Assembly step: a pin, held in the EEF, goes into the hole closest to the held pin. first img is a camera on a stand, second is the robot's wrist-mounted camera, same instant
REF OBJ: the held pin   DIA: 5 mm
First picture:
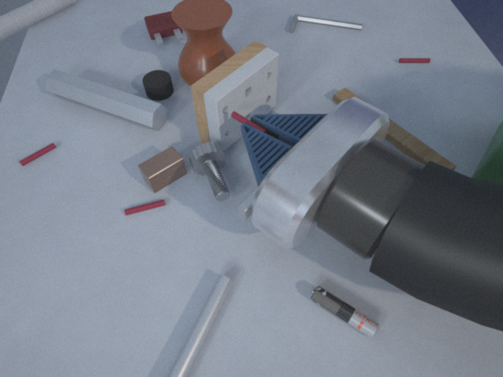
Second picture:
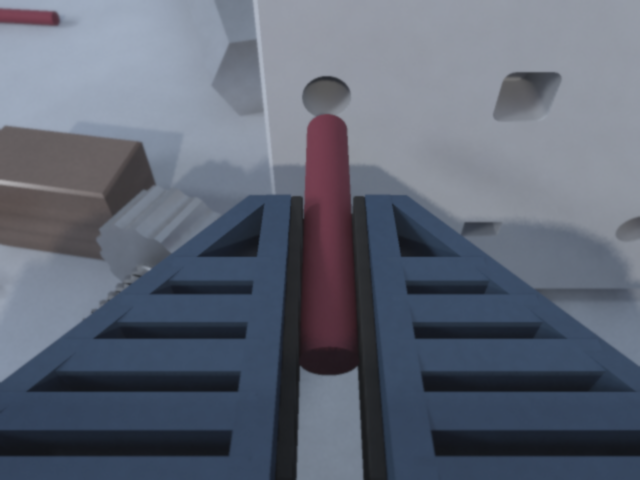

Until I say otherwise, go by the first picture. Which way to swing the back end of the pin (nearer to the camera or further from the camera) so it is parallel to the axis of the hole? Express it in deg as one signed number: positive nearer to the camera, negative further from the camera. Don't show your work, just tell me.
0

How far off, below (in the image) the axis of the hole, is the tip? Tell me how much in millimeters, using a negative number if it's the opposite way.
0

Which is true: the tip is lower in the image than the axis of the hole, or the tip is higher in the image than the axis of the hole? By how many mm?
0 mm

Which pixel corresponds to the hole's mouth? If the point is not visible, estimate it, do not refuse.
(225, 109)

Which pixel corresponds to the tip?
(233, 114)

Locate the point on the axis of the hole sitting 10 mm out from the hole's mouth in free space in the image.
(235, 115)

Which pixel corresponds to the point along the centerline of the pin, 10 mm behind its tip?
(242, 120)

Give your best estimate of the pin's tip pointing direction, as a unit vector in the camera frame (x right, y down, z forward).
[-0.76, -0.54, 0.37]

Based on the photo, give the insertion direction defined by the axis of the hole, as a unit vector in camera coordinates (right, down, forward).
[-0.76, -0.54, 0.37]

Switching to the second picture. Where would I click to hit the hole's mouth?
(326, 97)

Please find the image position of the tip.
(327, 131)

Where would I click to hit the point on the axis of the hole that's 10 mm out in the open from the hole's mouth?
(327, 144)

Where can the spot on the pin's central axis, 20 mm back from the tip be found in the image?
(328, 258)

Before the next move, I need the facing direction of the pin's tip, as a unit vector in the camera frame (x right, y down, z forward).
[0.00, -0.75, 0.67]

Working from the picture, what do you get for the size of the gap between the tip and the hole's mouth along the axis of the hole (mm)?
8

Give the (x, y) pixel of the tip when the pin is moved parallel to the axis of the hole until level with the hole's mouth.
(326, 94)

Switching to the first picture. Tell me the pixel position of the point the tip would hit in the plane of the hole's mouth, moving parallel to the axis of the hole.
(225, 109)

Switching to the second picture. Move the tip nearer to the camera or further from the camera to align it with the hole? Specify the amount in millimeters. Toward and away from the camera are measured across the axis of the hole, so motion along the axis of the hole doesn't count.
1 mm further
